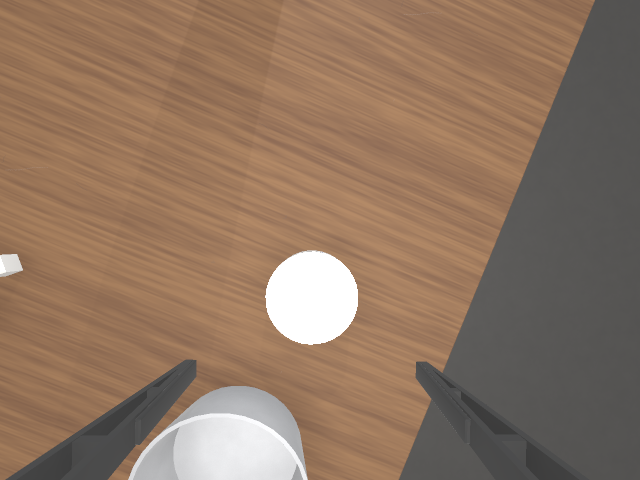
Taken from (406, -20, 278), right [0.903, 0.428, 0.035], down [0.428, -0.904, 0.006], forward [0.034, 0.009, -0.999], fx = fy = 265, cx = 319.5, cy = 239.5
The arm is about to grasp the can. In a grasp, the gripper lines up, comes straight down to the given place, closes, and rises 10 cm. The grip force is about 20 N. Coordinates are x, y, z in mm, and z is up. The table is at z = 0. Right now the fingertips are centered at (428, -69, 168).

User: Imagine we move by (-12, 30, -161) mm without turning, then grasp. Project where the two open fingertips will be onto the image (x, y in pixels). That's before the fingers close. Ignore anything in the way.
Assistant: (267, 259) and (356, 260)

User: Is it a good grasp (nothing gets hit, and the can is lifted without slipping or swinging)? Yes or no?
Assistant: No
